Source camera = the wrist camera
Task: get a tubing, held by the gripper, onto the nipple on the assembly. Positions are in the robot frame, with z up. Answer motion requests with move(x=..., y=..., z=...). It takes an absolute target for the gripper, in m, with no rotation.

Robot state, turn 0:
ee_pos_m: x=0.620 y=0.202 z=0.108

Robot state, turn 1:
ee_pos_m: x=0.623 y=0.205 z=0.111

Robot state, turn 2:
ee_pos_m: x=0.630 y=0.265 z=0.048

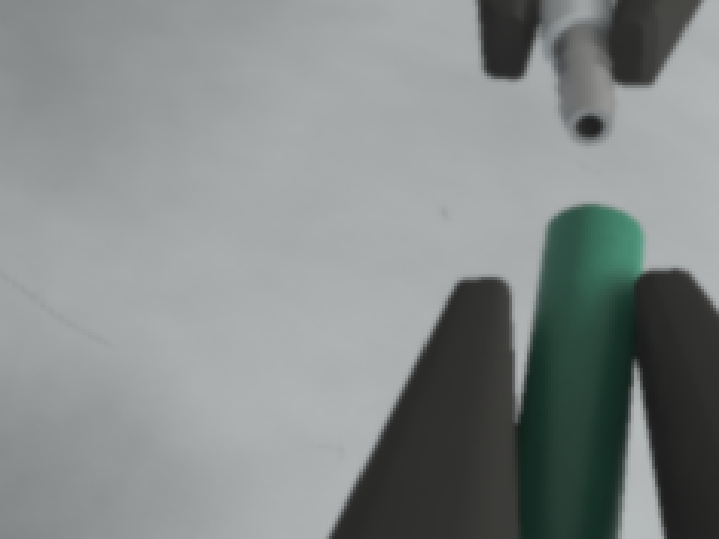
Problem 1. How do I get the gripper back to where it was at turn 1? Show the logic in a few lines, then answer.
Now at x=0.630 y=0.265 z=0.048
Move by x=-0.007 y=-0.060 z=0.063
x: 0.630 - 0.007 = 0.623
y: 0.265 - 0.060 = 0.205
z: 0.048 + 0.063 = 0.111
So: move(x=0.623, y=0.205, z=0.111)
